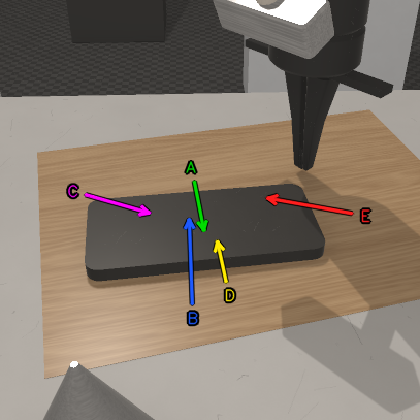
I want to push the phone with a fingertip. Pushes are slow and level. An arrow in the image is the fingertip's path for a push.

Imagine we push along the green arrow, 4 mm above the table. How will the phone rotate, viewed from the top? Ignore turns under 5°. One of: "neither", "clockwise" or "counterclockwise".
neither

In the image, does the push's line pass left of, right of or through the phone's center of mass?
Through it

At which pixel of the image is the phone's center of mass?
(202, 227)

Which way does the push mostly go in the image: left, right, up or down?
down

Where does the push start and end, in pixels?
From (194, 181) to (203, 230)
